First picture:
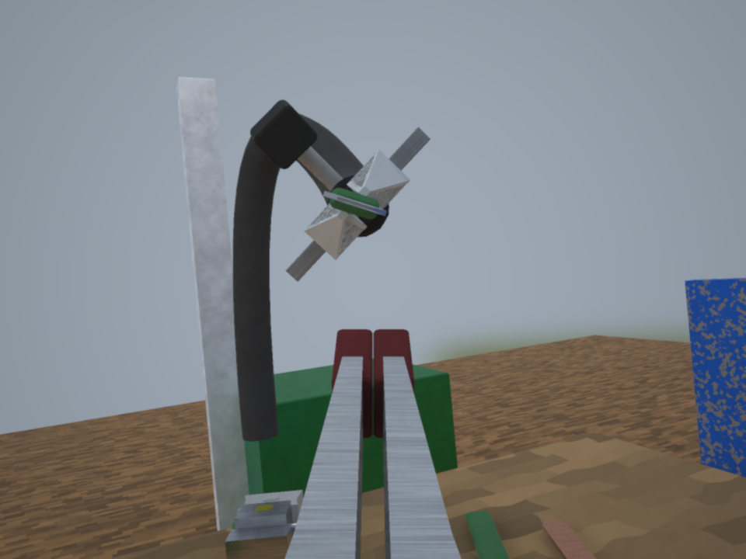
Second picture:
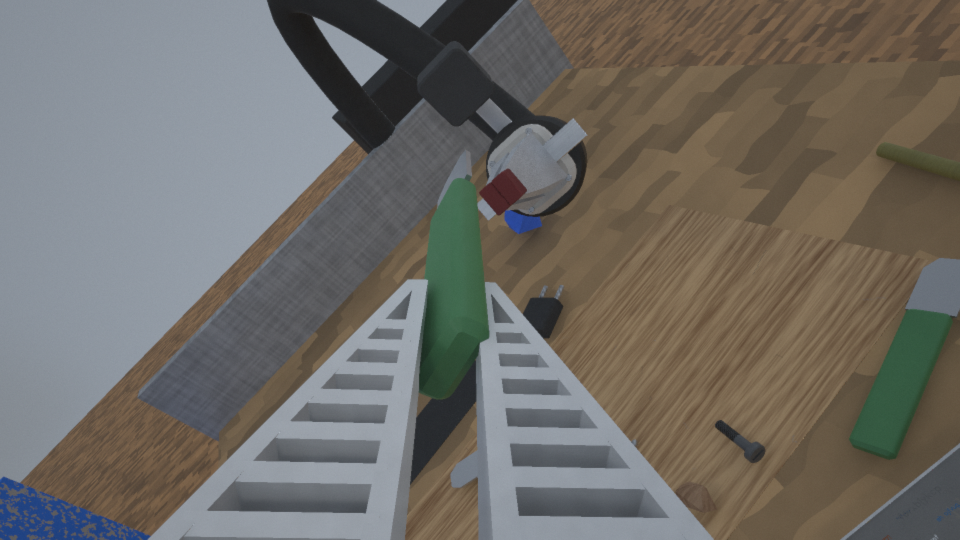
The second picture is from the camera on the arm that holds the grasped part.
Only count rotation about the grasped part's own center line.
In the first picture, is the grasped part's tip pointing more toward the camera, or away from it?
Toward
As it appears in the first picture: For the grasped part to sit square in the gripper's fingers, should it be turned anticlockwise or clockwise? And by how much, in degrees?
Clockwise, 26°
